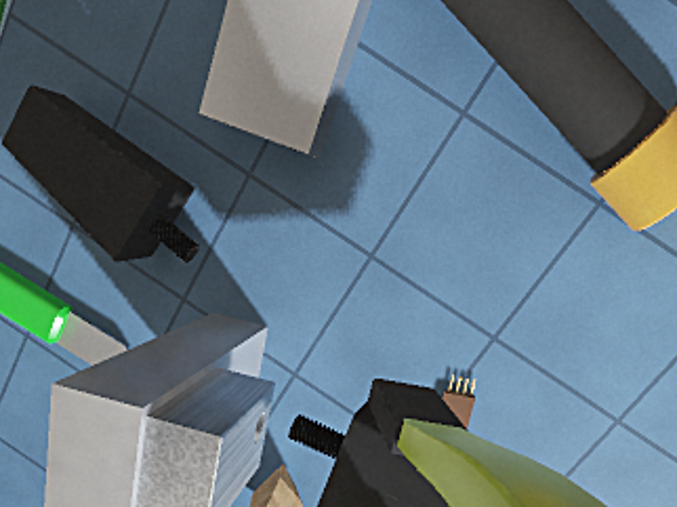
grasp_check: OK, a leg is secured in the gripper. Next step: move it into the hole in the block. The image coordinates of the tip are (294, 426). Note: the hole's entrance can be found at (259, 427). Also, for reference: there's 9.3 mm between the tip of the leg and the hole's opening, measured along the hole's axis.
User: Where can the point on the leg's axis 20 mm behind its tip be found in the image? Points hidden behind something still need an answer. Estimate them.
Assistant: (358, 455)
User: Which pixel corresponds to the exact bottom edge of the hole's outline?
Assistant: (254, 443)
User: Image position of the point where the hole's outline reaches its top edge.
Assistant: (263, 412)
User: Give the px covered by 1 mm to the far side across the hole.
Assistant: 0.7
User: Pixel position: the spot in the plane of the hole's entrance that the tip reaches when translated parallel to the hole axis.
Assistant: (262, 417)
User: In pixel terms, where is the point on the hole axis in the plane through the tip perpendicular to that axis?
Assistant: (290, 436)
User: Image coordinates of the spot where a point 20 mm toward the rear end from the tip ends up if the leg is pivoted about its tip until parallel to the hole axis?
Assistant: (363, 444)
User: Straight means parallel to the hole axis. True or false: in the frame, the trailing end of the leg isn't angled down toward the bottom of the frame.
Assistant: False
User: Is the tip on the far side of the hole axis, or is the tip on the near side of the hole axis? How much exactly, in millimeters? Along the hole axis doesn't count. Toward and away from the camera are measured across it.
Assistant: Hard to tell from this view: somewhere between 3 mm to the near side and 11 mm to the far side. I'd look again from closer, or from another side.
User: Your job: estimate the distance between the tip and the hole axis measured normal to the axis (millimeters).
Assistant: 3
